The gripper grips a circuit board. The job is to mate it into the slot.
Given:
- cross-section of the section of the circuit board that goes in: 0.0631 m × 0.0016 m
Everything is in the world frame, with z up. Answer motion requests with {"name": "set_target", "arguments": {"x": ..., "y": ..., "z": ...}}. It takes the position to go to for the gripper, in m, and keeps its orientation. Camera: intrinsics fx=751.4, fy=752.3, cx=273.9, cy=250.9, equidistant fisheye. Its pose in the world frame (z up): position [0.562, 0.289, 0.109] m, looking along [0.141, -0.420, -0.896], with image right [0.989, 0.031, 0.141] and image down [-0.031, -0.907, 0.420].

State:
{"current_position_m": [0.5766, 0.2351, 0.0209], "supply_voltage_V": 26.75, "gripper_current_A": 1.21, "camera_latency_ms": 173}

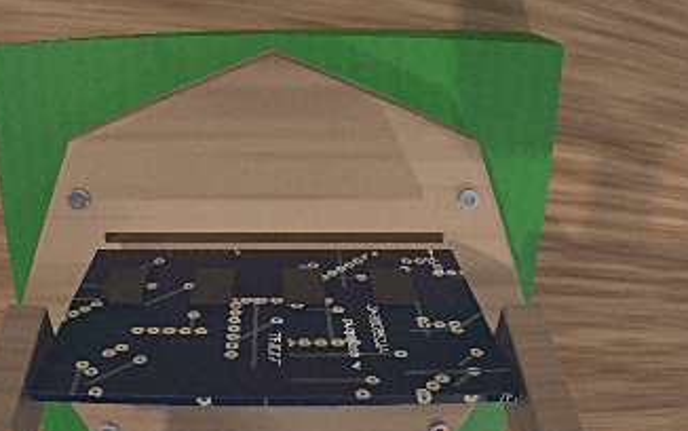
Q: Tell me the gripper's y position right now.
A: 0.2351 m
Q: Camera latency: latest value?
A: 173 ms
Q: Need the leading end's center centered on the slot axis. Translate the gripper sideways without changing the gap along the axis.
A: {"name": "set_target", "arguments": {"x": 0.5766, "y": 0.2349, "z": 0.0209}}
